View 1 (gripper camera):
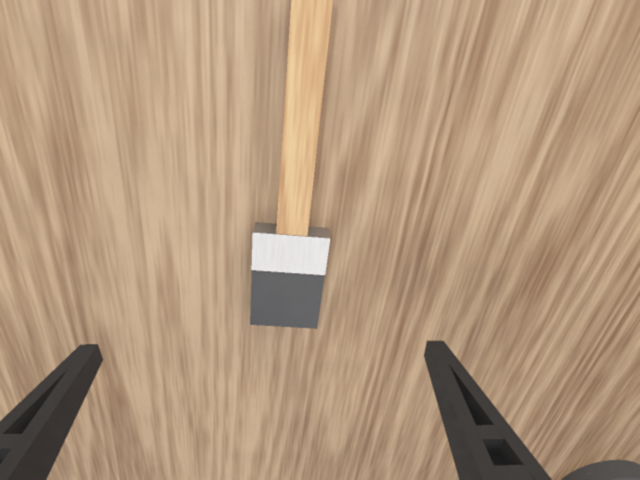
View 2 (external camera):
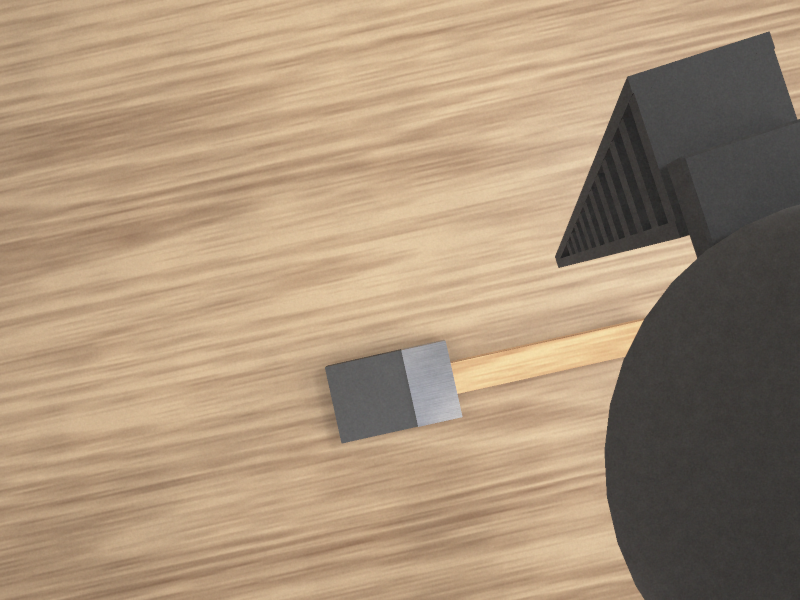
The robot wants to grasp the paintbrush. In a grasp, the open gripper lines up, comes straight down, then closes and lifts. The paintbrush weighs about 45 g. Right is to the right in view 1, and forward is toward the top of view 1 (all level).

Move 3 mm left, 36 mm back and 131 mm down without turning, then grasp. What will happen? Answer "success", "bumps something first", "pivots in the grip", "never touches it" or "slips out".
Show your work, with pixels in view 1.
Open fingertips: (209, 225) and (355, 225)
Their height above the table: 14 mm
Way in: clear.
Between the pads: nothing. They close 2 mm short of it.
Answer: never touches it
